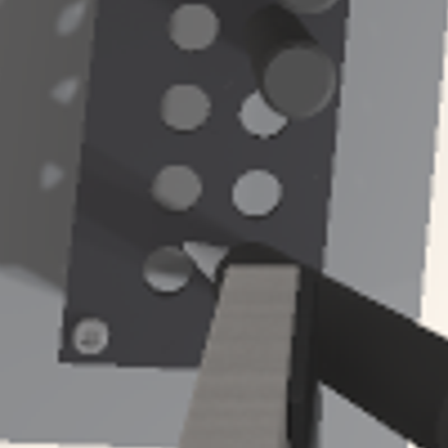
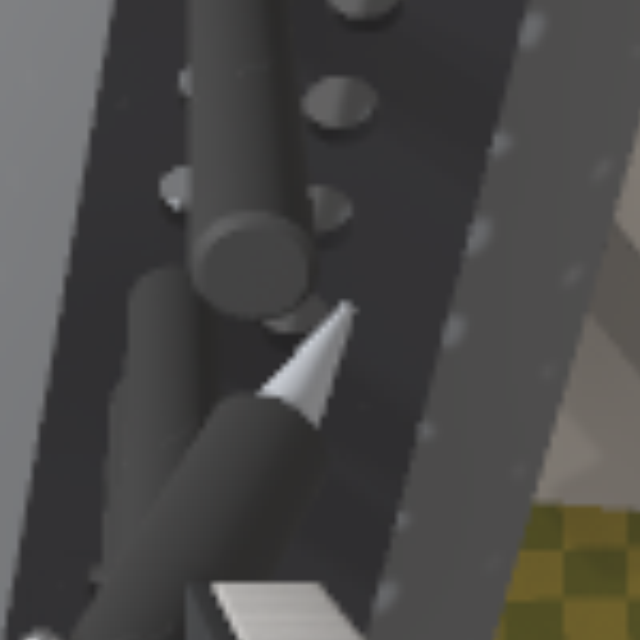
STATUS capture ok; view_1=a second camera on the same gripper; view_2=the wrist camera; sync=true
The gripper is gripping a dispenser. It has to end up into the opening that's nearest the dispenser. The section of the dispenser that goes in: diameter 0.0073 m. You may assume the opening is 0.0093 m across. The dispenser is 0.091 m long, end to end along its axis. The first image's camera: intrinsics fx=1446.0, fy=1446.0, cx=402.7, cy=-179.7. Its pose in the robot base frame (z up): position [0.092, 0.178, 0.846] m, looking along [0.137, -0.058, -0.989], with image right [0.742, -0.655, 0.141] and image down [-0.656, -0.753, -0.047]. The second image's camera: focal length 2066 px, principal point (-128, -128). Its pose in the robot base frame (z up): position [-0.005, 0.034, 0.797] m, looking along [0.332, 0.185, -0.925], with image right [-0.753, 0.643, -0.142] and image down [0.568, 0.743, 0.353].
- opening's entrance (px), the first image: (176, 190)
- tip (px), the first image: (187, 245)
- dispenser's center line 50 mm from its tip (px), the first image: (322, 325)
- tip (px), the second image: (347, 309)
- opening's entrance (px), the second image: (341, 110)
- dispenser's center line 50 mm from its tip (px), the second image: (171, 612)
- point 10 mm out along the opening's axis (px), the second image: (347, 150)
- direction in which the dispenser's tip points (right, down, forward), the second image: [0.48, -0.32, 0.82]
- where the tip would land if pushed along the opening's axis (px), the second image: (321, 110)
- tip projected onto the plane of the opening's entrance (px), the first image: (188, 188)
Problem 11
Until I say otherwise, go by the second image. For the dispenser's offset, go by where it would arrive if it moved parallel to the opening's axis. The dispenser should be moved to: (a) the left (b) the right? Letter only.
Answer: b
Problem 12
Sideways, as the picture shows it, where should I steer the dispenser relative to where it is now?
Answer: Further right
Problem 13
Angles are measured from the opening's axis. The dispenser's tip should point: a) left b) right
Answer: a
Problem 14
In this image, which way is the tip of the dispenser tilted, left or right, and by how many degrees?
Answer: Right, 20 degrees
